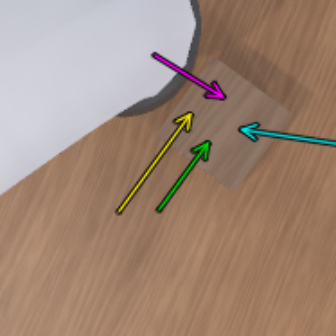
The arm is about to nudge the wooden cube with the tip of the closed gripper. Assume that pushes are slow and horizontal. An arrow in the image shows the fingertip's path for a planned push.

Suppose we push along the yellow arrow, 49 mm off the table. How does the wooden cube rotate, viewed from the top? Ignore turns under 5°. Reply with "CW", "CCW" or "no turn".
CW

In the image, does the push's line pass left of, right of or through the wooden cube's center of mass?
Left of it

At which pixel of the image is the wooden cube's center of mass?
[222, 125]

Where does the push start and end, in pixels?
From [118, 211] to [190, 114]
